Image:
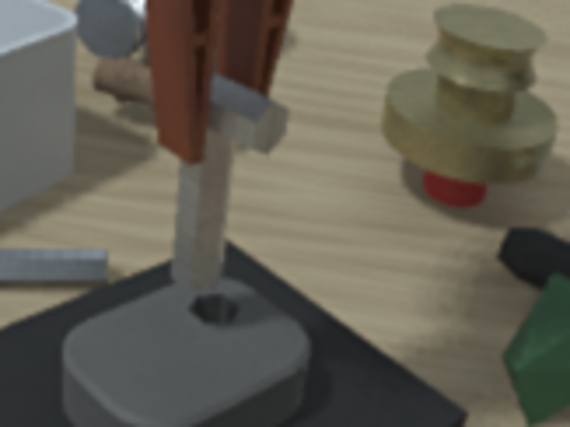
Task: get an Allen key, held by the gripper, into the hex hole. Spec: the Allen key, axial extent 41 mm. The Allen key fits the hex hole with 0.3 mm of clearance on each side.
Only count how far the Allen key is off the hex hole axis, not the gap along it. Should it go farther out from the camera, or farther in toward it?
Farther out from the camera, 5 mm.

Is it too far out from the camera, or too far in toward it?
Too far in toward the camera, 5 mm.

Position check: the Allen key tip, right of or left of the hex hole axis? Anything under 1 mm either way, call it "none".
Left

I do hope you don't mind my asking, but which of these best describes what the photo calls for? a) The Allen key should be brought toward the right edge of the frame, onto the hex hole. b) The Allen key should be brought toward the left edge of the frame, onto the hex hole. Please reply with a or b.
a

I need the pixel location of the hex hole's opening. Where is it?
(214, 308)

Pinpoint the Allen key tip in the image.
(196, 277)

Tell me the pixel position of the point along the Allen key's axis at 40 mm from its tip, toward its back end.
(214, 77)

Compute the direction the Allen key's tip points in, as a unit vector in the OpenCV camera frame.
[-0.08, 0.83, 0.55]

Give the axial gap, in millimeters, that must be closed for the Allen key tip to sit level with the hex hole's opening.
10 mm

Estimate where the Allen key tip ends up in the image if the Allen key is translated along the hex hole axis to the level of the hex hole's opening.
(192, 322)

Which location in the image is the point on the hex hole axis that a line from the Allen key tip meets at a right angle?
(219, 265)

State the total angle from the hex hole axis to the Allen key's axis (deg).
0°
